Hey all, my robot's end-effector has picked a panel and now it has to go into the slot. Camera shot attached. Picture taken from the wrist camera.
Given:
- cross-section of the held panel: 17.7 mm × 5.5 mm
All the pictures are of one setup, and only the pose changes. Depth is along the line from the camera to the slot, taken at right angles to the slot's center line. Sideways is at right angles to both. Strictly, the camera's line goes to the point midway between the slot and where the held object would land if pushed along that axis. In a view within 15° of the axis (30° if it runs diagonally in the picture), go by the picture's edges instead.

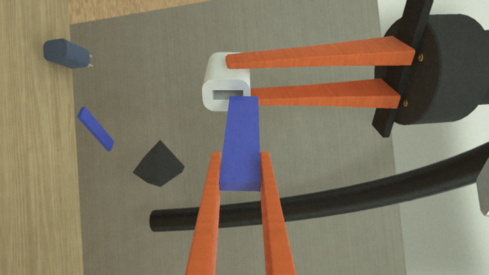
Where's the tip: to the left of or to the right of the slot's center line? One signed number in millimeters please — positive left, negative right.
-10
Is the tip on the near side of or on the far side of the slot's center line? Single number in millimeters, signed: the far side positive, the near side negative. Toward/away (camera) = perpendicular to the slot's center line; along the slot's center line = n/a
3
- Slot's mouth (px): (227, 95)

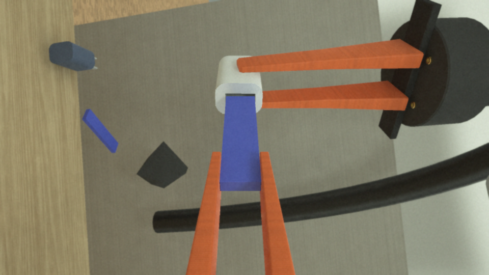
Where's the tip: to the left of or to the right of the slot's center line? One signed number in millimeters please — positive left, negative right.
0
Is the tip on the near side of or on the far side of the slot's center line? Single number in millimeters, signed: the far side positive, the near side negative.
0
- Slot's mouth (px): (240, 98)

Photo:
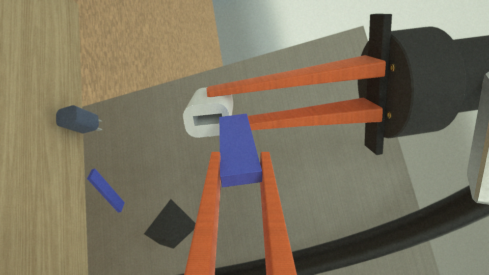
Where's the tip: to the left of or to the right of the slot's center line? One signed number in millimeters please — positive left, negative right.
-16
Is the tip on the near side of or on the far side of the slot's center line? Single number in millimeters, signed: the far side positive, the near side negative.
-5
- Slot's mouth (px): (208, 119)

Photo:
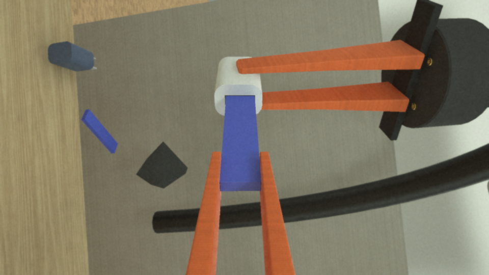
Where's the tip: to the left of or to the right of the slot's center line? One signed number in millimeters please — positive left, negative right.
0
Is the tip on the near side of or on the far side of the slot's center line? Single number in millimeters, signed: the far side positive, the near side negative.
0
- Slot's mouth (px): (239, 100)

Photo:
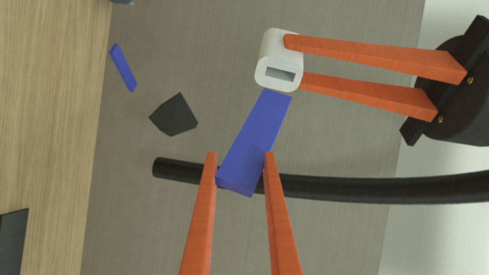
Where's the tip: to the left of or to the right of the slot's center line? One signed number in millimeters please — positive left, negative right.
0
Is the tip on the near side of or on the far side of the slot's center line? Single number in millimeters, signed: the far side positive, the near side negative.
5
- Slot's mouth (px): (280, 74)

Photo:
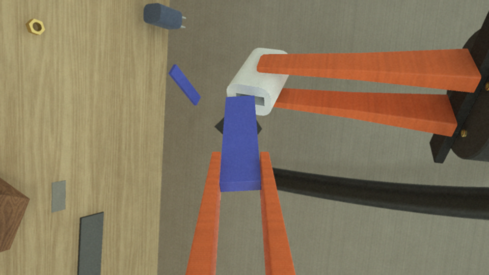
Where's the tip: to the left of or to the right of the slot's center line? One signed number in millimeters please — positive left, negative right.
5
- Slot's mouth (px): (250, 99)

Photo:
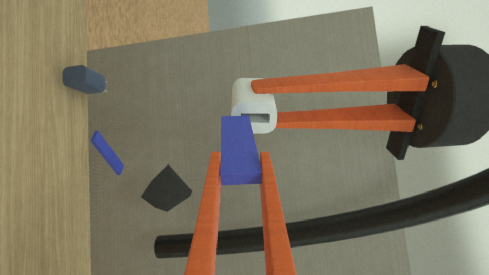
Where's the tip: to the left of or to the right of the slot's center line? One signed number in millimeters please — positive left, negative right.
13
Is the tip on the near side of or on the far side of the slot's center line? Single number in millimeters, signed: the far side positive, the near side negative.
-1
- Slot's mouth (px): (255, 117)

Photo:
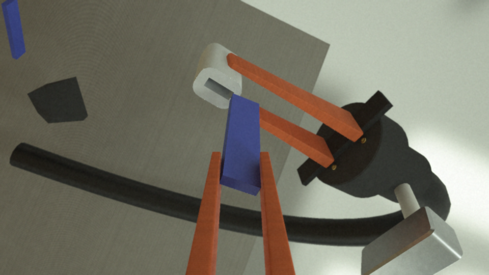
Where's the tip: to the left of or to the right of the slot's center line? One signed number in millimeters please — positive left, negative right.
-16
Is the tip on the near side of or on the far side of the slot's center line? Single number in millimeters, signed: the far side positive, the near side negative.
4
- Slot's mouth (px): (219, 89)
